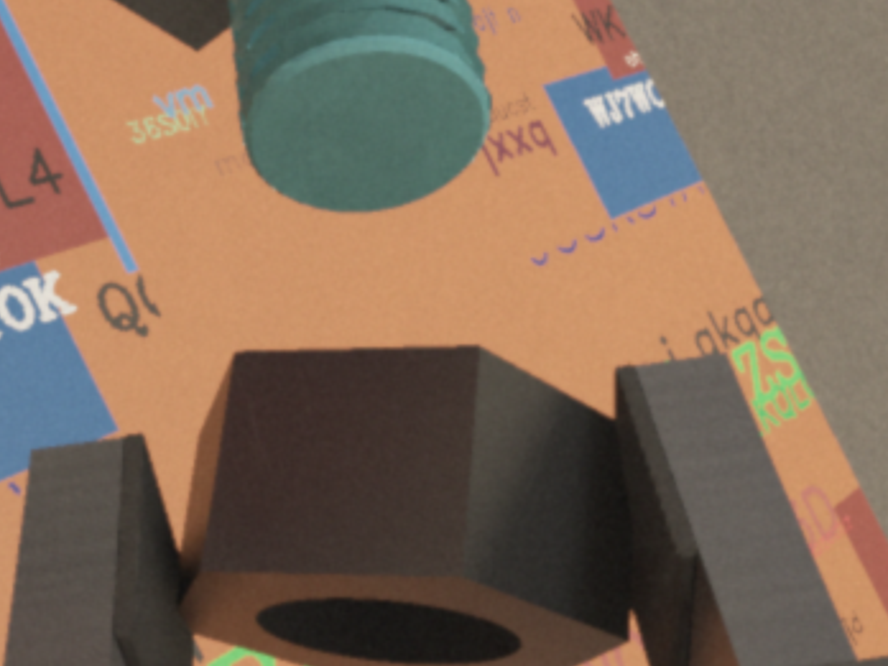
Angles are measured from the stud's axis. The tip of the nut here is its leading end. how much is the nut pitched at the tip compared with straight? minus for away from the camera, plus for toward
+8°
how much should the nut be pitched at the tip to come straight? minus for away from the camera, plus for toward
-8°
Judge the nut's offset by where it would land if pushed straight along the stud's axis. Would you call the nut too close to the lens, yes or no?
No
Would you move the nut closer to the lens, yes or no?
Yes
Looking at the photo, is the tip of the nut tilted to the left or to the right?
To the right.
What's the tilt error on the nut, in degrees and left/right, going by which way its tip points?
13° right
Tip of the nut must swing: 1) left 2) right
1
